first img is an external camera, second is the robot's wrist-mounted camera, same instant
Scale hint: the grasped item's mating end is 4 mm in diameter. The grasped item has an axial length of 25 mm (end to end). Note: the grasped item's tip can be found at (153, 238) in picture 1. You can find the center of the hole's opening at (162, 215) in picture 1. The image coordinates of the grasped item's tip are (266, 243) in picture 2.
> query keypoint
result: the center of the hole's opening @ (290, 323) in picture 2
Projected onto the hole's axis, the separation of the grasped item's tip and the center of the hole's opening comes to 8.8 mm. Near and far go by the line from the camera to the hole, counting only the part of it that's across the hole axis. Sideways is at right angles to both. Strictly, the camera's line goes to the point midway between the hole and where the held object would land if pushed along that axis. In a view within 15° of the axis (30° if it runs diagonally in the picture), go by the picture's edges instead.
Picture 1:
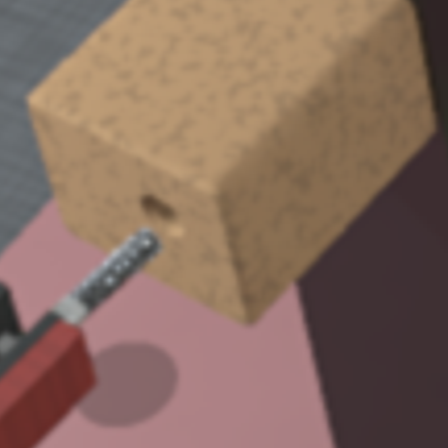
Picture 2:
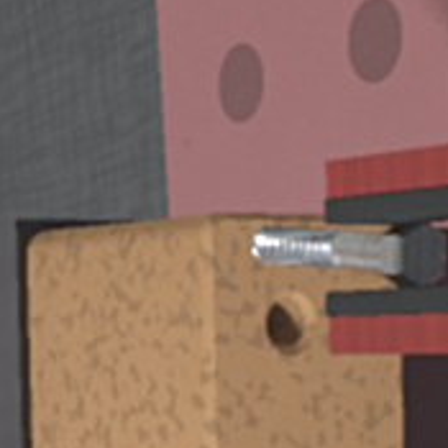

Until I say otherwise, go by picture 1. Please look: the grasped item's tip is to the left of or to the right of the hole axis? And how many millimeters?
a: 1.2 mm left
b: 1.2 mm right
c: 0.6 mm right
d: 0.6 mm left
b
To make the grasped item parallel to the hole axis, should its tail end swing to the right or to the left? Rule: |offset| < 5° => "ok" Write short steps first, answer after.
Leading end at (153, 238)
10 mm back along its center line: (94, 291)
If it were straight, that would be at (99, 293)
The difference has a component of 5.1 px to the left
At about 8.16 px/mm, that's 5.1 / 8.16 = 0.6 mm
Its tail end leans asin(0.6 / 10) = 3° that way, so its leading end points to the right
So: ok
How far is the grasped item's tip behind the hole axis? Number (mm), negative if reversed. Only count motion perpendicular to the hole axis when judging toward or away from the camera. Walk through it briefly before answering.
Picture 1: leading end at (153, 238), hole at (162, 215)
Picture 2: leading end at (266, 243), hole at (290, 323)
Let g be the gap along the axis, d the offset away from picture 1's camera, and s the offset to the right in picture 1
s ≈ 1.2 mm
In picture 1 it looks 2.8 mm out along the axis: 0.91 g + 0.41 d = 2.8
In picture 2 it looks -8.4 mm across the axis (down is positive): 0.59 d - 0.8 s = -8.4
Solving: g = 8.8 mm, d = -12.6 mm
So: -12.6
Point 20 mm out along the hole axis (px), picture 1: (58, 321)
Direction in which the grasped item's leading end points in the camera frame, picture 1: [0.65, -0.55, 0.53]
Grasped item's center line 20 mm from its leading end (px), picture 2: (390, 253)
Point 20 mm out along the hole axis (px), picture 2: (405, 319)
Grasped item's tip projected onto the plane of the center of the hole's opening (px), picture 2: (219, 247)
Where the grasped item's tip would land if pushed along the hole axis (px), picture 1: (198, 192)
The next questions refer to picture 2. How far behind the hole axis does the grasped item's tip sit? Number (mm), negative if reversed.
-9.1
